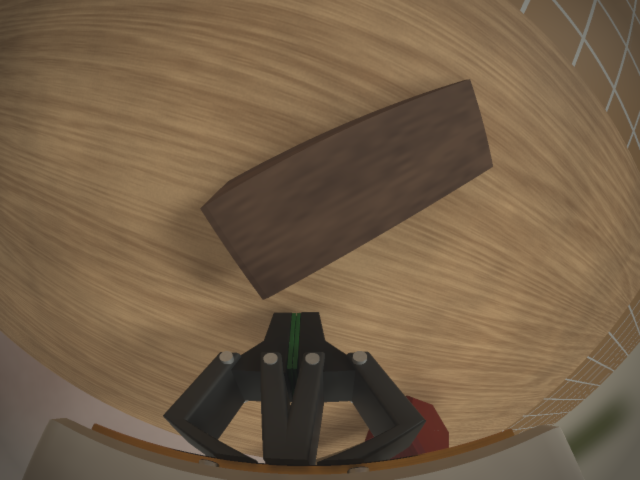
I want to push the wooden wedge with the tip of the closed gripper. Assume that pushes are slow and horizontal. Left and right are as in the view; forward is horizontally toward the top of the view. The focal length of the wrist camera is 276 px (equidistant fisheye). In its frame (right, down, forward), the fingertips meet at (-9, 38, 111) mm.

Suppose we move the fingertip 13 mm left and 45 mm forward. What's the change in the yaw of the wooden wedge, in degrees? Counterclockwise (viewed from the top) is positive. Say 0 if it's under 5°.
-25

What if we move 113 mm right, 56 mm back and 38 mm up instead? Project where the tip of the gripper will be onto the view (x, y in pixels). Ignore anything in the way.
(506, 426)

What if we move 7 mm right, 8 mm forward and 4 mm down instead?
(314, 309)

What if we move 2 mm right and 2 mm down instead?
(303, 326)
